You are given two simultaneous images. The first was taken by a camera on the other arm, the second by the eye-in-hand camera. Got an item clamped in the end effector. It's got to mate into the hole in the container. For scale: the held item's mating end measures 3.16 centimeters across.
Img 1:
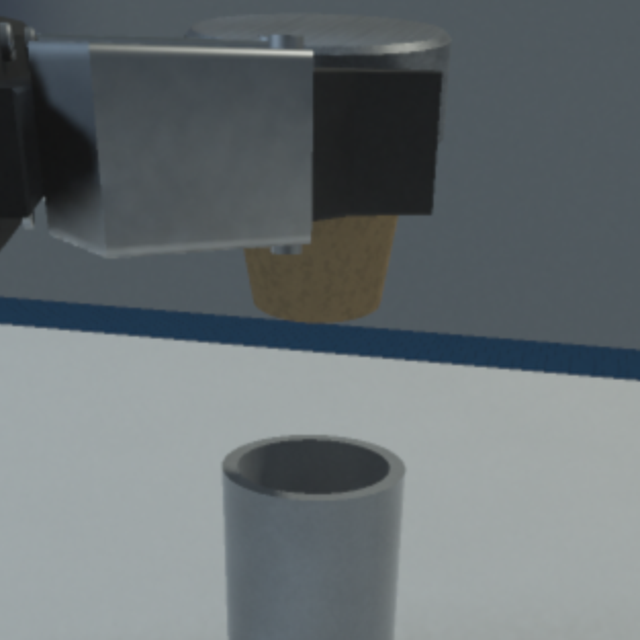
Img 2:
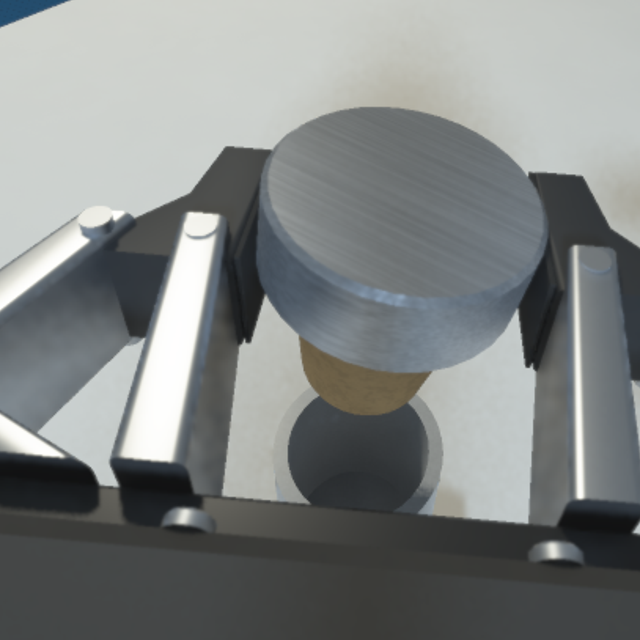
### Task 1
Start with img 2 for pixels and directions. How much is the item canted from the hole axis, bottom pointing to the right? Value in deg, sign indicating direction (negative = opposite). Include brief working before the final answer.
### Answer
Bottom at [364, 355]
30 mm back along its center line: [391, 253]
If it were straight, that would be at [369, 246]
The difference has a component of 21.9 px to the right
At about 5.95 px/mm, that's 21.9 / 5.95 = 3.7 mm
Its upper end leans asin(3.7 / 30) = 7° that way, so its bottom points to the left
Final answer: -7
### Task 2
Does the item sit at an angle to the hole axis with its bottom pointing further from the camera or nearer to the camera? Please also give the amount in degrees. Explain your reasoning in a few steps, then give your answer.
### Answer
Bottom at [364, 355]
30 mm back along its center line: [391, 253]
If it were straight, that would be at [369, 246]
The difference has a component of 4.5 px nearer to the camera
At about 4.24 px/mm, that's 4.5 / 4.24 = 1.1 mm
Its upper end leans asin(1.1 / 30) = 2° that way, so its bottom points further from the camera
Final answer: 2° further
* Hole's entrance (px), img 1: [313, 465]
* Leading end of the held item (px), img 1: [317, 300]
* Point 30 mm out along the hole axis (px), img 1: [316, 319]
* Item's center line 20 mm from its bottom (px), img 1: [317, 189]
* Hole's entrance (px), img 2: [358, 445]
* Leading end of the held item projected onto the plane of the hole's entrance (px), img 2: [360, 445]
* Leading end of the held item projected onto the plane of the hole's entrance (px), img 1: [314, 465]
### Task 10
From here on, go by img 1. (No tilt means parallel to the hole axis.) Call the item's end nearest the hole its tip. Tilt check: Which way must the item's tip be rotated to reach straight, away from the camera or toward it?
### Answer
The tip must be rotated 7° toward the camera.
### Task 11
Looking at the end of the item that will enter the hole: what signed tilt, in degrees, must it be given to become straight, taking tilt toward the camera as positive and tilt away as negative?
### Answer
7°
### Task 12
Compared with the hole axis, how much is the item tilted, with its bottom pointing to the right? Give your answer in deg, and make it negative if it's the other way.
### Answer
1
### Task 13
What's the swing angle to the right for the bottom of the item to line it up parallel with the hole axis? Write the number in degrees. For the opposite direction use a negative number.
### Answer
-1
